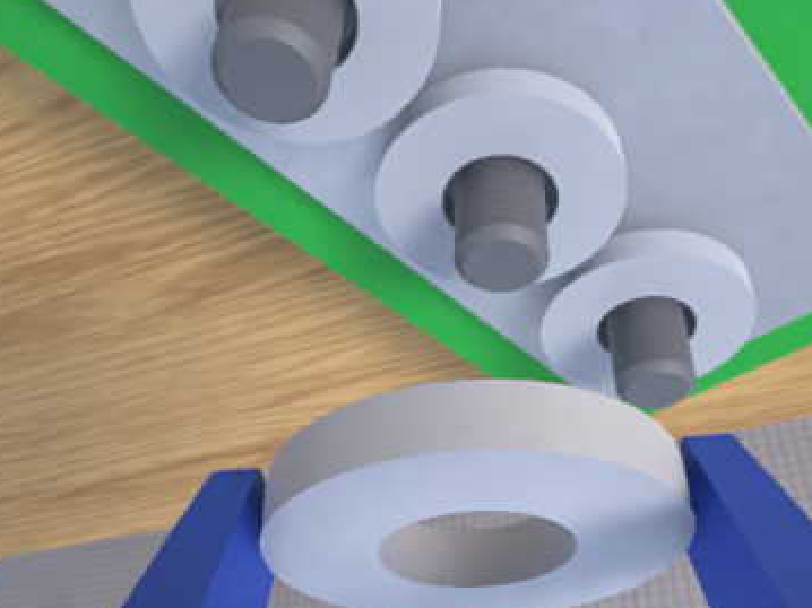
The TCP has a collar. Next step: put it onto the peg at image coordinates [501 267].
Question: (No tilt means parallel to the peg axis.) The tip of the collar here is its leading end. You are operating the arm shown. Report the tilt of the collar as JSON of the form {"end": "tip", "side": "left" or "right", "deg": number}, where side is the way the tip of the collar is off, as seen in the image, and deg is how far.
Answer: {"end": "tip", "side": "left", "deg": 3.0}

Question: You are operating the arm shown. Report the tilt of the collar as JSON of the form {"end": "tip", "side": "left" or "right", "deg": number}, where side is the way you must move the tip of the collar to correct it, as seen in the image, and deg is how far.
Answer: {"end": "tip", "side": "right", "deg": 3.0}

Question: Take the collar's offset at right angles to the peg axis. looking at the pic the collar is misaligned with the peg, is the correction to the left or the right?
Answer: to the right

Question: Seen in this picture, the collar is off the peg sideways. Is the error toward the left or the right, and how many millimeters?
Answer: Toward the left, 5 mm

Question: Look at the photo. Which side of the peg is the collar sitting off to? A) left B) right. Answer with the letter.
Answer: A

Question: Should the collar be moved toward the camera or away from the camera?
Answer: away from the camera

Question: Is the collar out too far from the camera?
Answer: No

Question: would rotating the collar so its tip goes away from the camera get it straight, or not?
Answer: yes

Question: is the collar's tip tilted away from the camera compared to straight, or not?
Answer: no

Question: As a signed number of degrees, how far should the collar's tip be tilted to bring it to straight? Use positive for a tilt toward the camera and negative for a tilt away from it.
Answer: -2.8°
